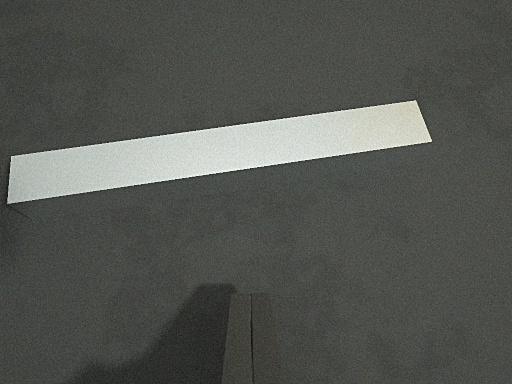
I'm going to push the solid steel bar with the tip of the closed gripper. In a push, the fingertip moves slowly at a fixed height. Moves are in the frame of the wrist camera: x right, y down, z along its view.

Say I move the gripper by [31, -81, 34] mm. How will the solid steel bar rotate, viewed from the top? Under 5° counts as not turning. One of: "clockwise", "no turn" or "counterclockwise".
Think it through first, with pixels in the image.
The push goes from [250, 318] to [322, 106].
In the image, it goes mostly up.
The center of mass is at [226, 160]. Projected to the push's height, it's at [225, 156].
The push's line passes right of the center of mass.
Pushing up, right of the center of mass, turns it counterclockwise.
Answer: counterclockwise
